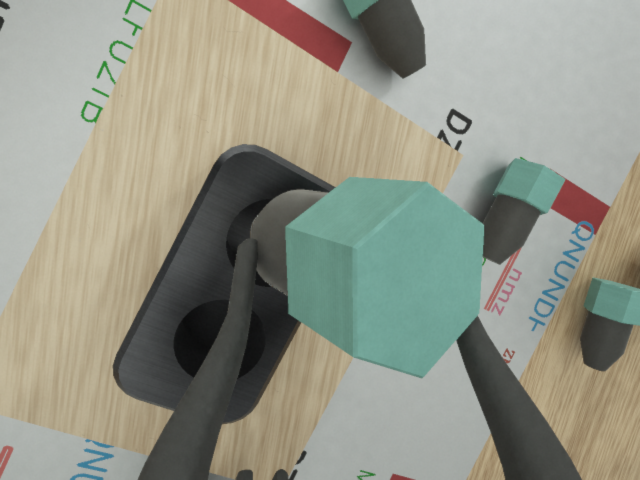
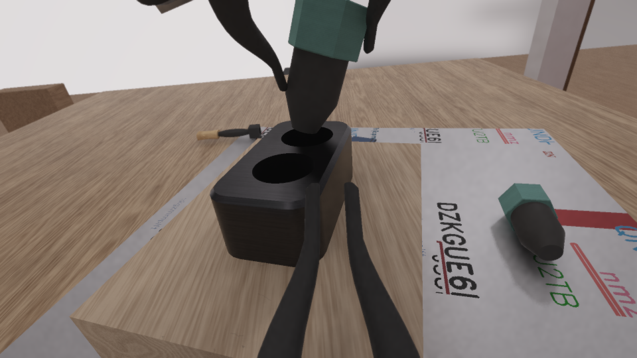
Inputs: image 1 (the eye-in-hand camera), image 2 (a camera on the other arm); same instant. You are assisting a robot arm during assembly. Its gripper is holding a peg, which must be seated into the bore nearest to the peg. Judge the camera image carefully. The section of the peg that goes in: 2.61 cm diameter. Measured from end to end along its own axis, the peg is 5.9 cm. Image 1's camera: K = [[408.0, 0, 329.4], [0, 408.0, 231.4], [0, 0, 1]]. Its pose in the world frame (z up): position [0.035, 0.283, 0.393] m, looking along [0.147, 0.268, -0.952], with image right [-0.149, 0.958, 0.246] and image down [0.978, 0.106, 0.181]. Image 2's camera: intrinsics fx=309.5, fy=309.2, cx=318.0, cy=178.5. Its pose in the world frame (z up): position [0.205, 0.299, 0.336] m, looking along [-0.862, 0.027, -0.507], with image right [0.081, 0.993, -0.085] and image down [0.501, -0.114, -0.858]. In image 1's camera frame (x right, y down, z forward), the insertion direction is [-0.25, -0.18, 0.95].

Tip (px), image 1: (272, 232)
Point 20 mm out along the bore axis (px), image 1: (281, 260)

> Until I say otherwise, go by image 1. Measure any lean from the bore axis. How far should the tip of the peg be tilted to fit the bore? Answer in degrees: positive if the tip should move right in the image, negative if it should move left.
+19.0°

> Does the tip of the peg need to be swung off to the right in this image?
Yes.
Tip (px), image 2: (304, 128)
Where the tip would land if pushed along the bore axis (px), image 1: (271, 230)
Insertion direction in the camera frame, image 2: [0.08, 0.86, 0.51]
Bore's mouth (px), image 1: (272, 243)
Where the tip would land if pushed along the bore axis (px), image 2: (305, 133)
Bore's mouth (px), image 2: (307, 135)
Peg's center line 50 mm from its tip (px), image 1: (390, 272)
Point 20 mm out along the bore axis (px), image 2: (302, 96)

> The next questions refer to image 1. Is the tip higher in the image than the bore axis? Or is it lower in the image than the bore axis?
Higher
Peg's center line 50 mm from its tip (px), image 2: (328, 22)
